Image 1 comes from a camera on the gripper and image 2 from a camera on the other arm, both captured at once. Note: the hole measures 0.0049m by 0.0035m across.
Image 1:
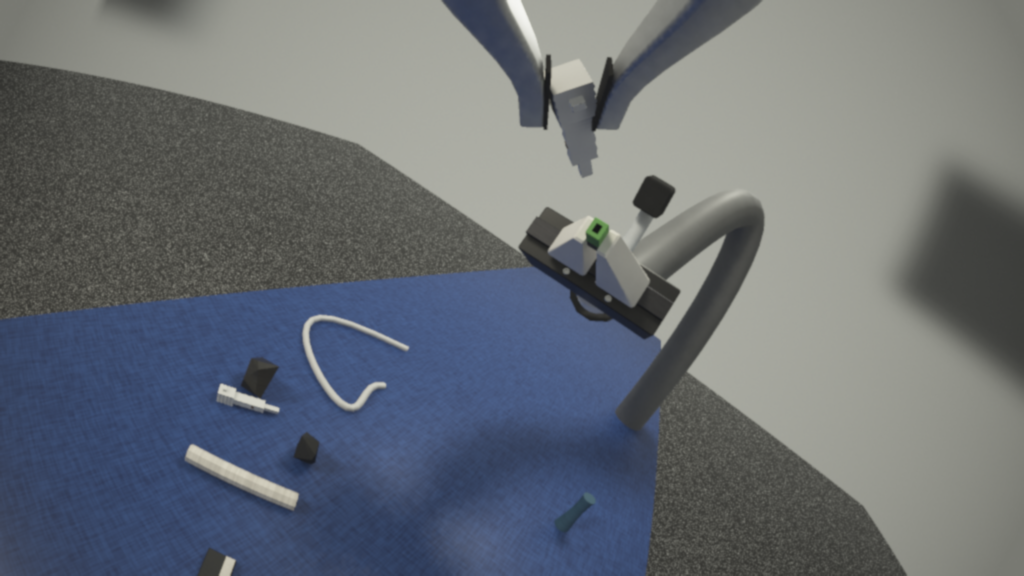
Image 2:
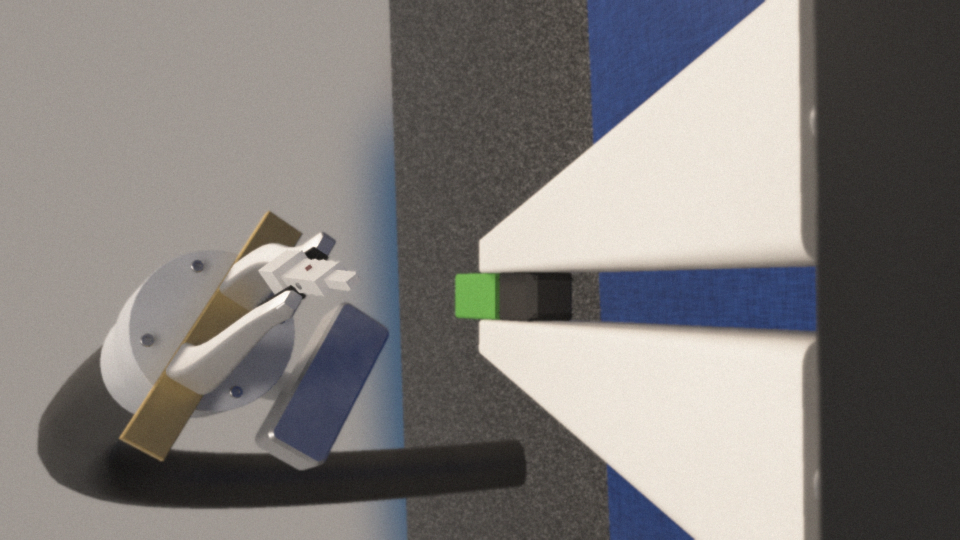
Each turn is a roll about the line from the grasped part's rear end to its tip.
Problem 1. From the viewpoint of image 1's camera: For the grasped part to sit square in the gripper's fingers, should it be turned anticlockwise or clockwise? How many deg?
18° clockwise
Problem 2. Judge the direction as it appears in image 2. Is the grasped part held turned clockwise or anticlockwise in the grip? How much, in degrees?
18° clockwise
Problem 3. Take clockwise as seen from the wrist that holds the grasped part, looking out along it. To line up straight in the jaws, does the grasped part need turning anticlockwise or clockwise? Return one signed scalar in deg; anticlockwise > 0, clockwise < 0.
-18
